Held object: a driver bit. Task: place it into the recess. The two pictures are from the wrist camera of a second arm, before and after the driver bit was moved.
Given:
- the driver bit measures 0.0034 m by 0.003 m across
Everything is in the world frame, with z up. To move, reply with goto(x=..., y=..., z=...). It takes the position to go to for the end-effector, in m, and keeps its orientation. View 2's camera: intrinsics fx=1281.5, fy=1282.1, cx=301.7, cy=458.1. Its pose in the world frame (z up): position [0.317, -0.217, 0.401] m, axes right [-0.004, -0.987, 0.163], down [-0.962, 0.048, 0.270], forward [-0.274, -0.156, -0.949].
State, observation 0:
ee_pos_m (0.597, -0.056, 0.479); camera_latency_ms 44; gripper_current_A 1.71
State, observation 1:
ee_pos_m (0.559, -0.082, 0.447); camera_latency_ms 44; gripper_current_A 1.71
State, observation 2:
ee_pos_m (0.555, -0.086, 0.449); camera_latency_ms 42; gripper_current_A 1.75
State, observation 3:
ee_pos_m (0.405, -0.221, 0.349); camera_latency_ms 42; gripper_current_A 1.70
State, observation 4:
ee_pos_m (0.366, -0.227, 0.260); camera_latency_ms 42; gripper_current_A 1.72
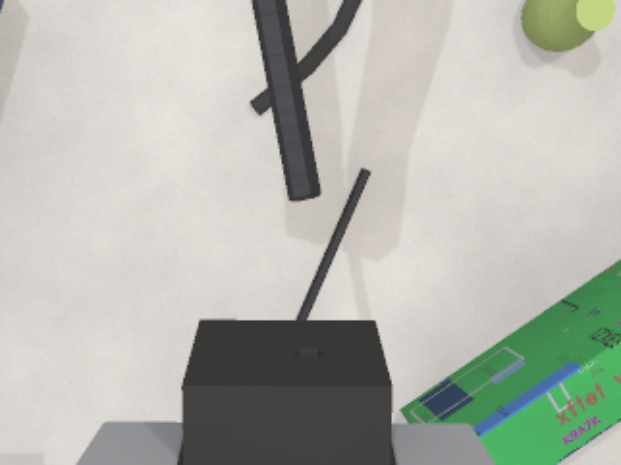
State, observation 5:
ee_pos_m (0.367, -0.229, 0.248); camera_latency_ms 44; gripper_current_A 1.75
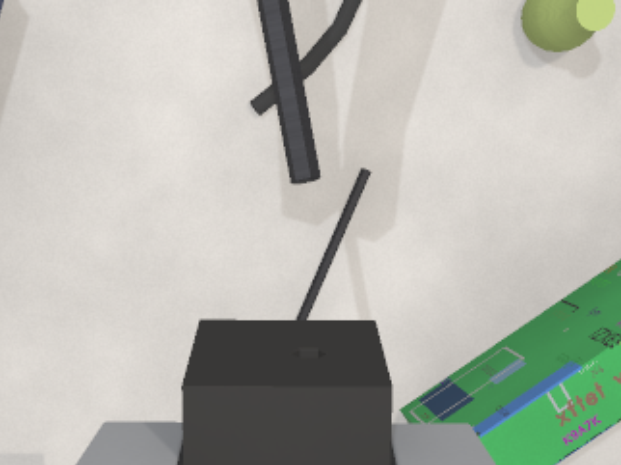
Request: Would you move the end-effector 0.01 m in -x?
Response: goto(x=0.357, y=-0.229, z=0.248)
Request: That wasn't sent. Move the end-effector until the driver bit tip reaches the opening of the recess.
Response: goto(x=0.347, y=-0.230, z=0.244)
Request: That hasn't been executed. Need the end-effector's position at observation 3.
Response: (0.405, -0.221, 0.349)
